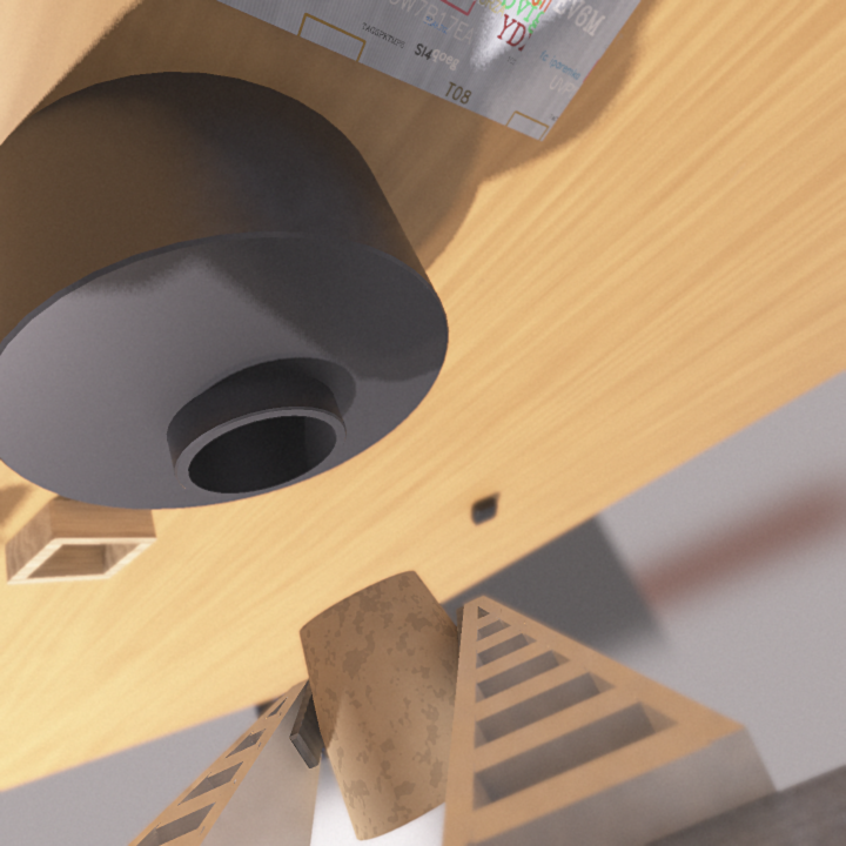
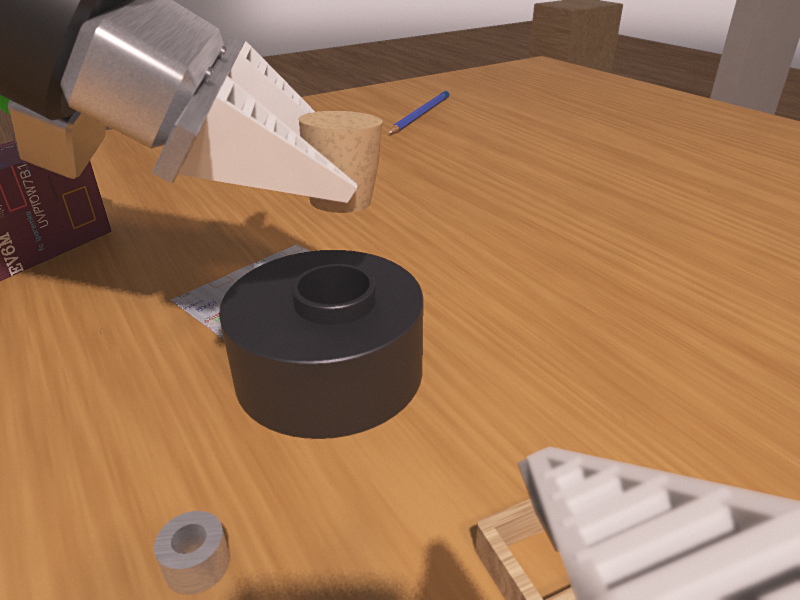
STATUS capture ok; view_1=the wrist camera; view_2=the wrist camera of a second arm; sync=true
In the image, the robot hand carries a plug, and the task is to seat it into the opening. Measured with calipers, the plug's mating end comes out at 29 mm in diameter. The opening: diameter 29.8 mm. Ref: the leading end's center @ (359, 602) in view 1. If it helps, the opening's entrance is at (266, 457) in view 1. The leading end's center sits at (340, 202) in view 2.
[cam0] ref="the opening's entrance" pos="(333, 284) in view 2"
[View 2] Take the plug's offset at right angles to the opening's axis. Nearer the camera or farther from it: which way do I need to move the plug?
Nearer the camera.

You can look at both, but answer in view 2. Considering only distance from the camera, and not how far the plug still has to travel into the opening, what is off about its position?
It is too far from the camera

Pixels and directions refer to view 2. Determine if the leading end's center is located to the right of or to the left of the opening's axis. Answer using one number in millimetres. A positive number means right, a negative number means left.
5

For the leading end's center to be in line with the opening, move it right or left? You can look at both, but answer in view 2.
Left

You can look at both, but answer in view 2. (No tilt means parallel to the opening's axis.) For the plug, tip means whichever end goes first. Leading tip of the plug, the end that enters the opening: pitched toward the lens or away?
Toward the lens

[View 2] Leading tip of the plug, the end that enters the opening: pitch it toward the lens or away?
Away

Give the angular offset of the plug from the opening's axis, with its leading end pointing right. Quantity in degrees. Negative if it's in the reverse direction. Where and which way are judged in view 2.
-4
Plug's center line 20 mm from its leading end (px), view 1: (408, 709)
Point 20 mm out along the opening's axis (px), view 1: (293, 547)
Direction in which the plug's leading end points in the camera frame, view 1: [-0.47, -0.81, 0.36]
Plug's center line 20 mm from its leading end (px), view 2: (340, 151)
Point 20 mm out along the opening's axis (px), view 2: (330, 241)
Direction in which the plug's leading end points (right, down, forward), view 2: [-0.05, 0.88, 0.48]
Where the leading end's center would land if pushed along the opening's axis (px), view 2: (345, 274)
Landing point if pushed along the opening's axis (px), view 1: (307, 449)

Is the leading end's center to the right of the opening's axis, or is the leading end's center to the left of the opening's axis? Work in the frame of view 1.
Right

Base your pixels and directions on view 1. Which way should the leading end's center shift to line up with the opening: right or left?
Left
